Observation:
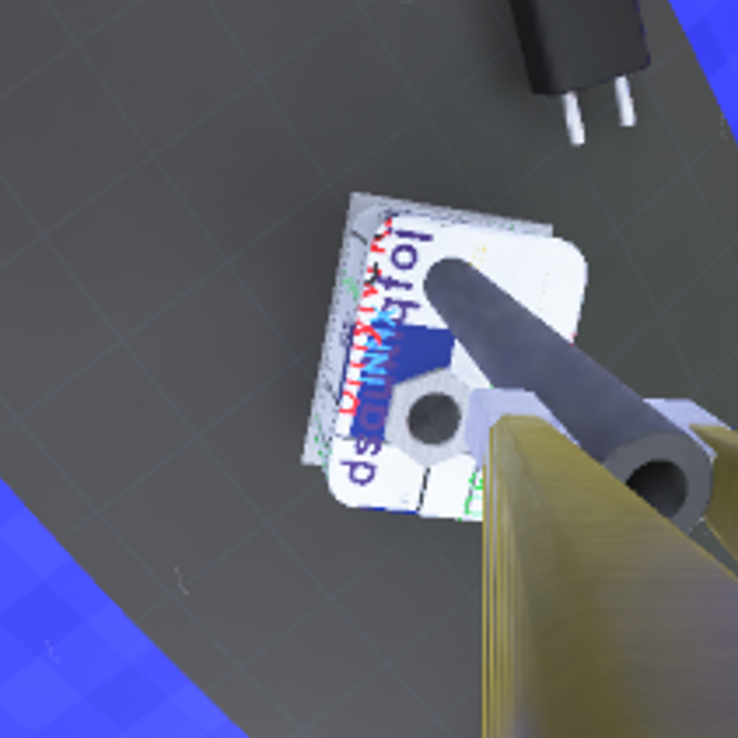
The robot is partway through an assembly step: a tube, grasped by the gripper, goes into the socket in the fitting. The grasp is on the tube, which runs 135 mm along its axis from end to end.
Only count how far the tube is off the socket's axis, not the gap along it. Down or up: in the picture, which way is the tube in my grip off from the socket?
up
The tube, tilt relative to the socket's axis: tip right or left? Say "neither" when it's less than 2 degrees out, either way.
right
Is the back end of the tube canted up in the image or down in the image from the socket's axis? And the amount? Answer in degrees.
0 degrees
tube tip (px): [451, 285]
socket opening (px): [435, 419]
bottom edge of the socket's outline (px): [434, 445]
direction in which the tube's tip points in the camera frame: [-0.01, -0.03, 1.00]
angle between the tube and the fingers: 0 degrees
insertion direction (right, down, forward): [-0.10, -0.03, 0.99]
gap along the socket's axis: 14 mm
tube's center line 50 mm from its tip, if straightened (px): [517, 328]
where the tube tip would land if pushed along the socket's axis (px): [437, 276]
